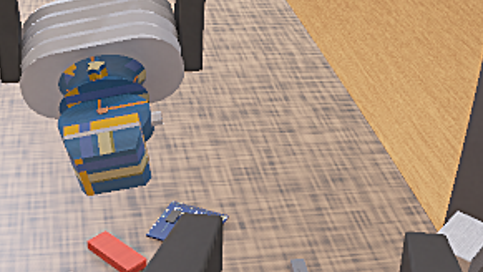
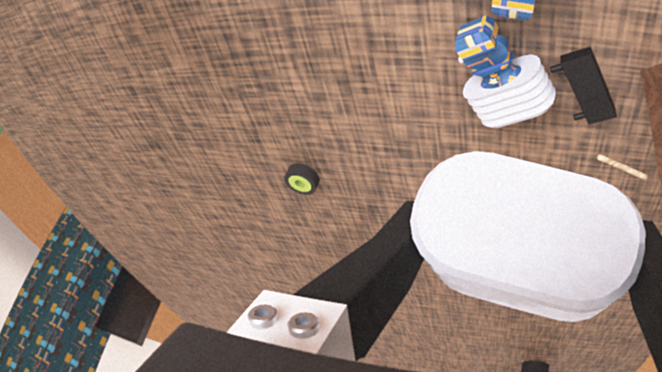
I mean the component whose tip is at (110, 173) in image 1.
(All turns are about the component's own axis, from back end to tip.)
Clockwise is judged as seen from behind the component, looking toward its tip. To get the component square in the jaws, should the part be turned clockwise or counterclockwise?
Counterclockwise
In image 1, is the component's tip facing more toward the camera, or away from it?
Toward
